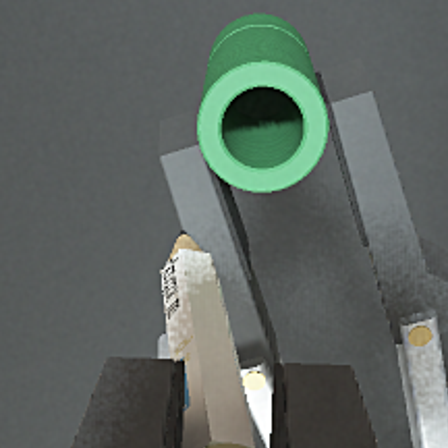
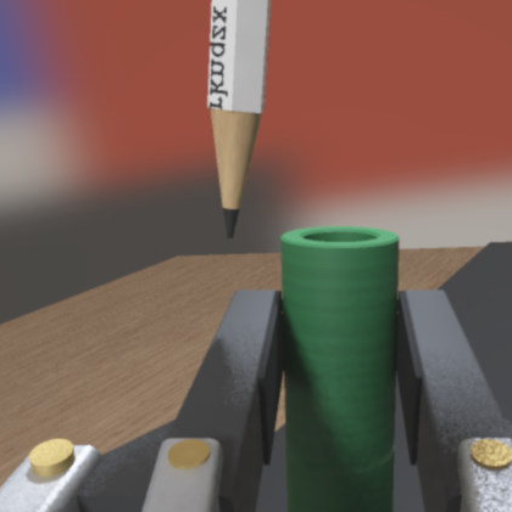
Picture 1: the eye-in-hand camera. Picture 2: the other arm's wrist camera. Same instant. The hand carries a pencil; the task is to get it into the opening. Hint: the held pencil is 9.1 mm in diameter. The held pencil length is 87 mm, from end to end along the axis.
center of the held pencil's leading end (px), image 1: [182, 232]
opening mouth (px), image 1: [262, 129]
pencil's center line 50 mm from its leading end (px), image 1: [204, 360]
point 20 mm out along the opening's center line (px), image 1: [264, 160]
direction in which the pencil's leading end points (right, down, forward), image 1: [-0.08, -0.42, 0.90]
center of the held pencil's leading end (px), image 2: [229, 238]
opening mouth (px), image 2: [340, 235]
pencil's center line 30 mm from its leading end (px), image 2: [240, 39]
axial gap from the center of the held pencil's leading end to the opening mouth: 1.6 mm
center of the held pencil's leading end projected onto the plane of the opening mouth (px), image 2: [230, 247]
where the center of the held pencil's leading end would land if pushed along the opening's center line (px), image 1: [183, 229]
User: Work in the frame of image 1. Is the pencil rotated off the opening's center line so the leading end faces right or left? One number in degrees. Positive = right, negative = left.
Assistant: -6
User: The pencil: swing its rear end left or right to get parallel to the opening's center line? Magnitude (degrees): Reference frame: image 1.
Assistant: left, 6°
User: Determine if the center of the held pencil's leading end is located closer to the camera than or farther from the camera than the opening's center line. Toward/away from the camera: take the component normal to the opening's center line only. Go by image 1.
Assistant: farther
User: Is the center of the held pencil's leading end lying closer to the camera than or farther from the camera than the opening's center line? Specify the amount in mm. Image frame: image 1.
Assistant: farther, 18.1 mm
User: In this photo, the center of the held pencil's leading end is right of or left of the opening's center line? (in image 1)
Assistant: left
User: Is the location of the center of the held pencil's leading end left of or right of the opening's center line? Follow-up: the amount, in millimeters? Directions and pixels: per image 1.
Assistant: left, 11.9 mm
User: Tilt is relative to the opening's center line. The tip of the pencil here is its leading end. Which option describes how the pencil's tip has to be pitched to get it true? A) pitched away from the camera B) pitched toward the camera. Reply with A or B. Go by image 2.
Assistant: B
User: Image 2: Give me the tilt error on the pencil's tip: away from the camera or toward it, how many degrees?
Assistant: Away from the camera, 3°
